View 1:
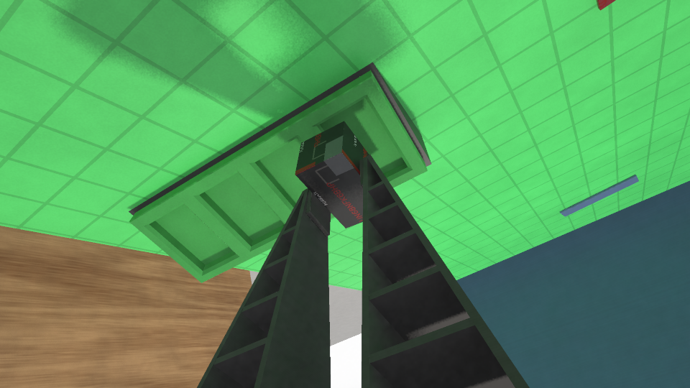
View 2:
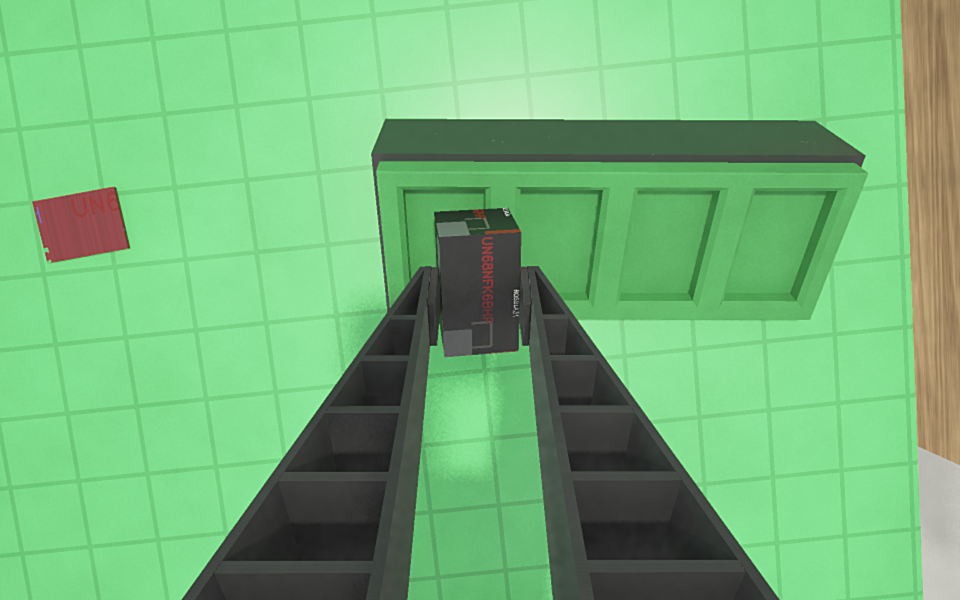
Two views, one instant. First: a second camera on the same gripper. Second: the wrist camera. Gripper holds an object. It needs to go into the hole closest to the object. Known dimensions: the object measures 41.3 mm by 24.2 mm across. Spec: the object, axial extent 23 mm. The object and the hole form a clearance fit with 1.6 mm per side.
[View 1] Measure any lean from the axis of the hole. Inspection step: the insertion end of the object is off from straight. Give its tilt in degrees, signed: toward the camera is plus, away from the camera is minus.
9.9°
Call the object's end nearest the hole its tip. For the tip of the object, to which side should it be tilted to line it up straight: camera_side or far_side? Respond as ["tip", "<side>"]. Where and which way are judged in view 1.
["tip", "far_side"]
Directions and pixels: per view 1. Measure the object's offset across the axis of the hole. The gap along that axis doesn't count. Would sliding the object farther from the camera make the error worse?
Yes
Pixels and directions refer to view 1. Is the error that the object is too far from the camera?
Yes
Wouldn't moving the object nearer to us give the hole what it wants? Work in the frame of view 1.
Yes
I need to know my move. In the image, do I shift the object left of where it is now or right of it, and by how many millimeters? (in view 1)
Right of it, 9.2 mm
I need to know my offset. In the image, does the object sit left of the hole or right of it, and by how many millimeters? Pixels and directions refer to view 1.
Left of it, 9.2 mm
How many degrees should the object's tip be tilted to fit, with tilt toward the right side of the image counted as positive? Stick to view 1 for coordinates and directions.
-3.1°
